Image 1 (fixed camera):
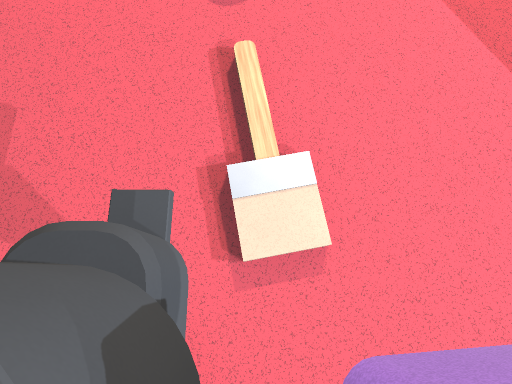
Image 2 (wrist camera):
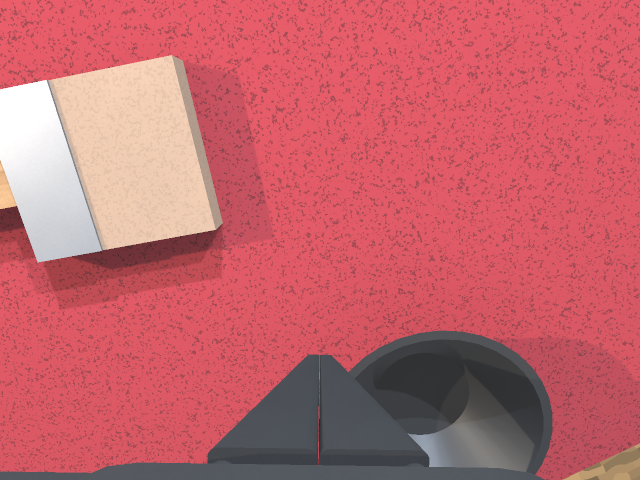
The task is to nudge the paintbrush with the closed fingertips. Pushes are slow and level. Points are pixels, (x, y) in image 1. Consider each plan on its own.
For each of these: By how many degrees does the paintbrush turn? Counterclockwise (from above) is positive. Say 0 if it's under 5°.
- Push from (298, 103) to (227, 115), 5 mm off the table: 24
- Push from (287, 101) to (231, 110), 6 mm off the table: 21
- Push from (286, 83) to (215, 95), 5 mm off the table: 25
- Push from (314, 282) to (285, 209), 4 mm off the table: 0
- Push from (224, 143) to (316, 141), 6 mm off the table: -40
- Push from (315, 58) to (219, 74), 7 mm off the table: 19
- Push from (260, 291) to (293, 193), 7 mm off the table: 11
